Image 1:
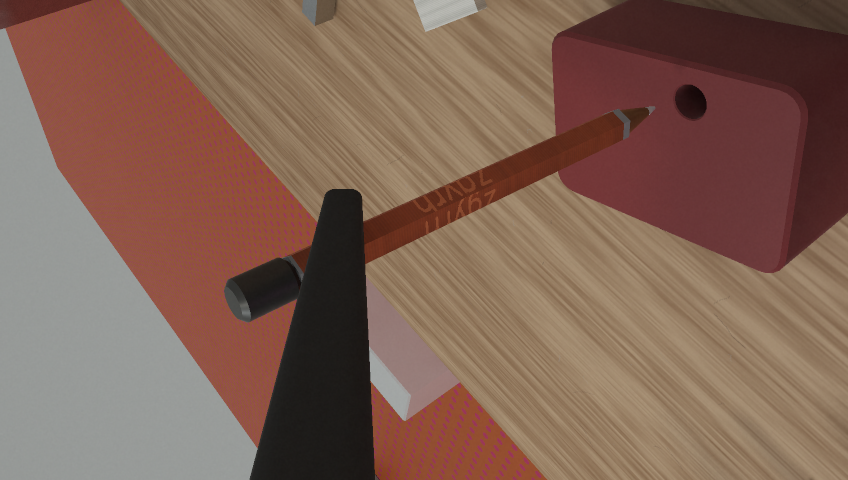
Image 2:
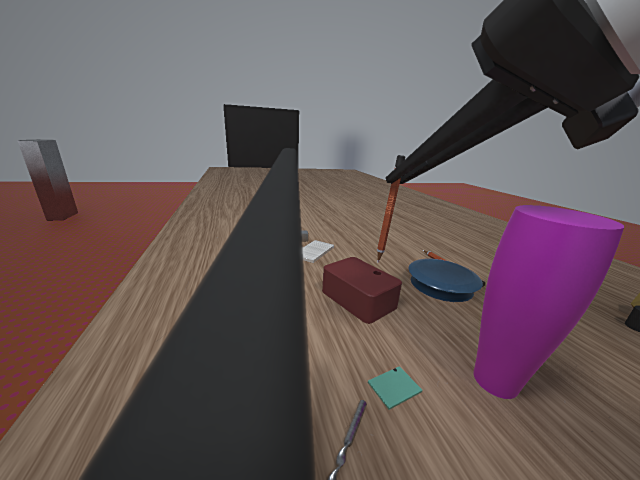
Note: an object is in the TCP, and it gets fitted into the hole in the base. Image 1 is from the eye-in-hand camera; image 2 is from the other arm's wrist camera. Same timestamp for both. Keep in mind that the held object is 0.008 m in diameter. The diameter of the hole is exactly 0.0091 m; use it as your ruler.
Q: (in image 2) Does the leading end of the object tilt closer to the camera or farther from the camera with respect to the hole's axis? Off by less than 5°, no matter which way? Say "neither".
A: neither
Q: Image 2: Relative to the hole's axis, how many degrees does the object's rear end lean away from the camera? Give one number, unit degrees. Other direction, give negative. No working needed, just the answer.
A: +4
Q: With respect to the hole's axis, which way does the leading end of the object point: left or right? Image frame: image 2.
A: Left
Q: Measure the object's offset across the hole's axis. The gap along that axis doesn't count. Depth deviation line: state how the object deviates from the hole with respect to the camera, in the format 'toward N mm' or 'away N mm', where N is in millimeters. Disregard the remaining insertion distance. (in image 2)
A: away 3.2 mm
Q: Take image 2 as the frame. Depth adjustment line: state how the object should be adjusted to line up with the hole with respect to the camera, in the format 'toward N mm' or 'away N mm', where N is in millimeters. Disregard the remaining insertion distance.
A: toward 3.2 mm
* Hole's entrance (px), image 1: [689, 102]
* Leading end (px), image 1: [654, 107]
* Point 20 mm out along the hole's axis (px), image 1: [637, 133]
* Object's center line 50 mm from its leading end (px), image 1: [505, 176]
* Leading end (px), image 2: [378, 262]
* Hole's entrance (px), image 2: [377, 272]
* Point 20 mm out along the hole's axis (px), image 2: [379, 256]
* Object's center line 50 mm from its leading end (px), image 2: [387, 219]
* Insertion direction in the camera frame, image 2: [-0.05, 0.92, 0.39]
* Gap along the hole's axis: 10.7 mm
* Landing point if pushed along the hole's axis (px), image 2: [376, 271]
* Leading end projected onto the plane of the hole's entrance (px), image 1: [681, 91]
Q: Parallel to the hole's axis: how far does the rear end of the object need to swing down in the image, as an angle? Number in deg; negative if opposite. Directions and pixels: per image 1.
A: +4
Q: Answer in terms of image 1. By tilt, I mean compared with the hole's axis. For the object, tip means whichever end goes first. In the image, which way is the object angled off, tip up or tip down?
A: Tip down
